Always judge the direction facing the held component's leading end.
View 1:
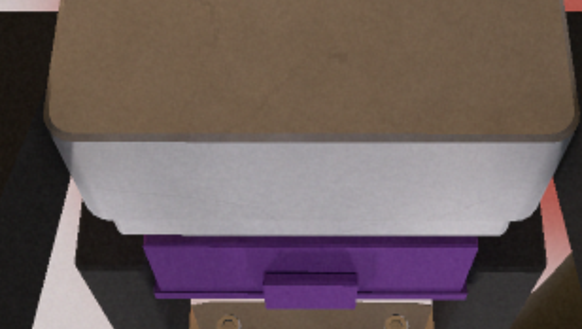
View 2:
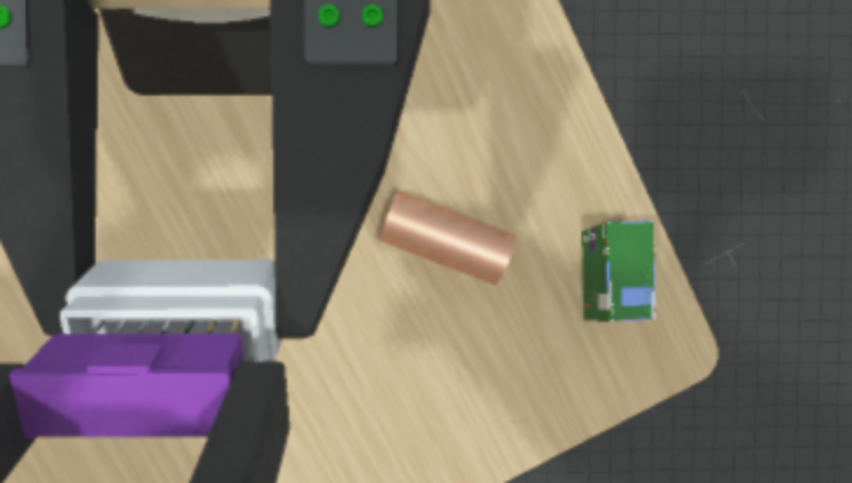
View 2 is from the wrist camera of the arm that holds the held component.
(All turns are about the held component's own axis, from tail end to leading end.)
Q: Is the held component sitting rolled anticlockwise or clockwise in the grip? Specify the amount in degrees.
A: 0°
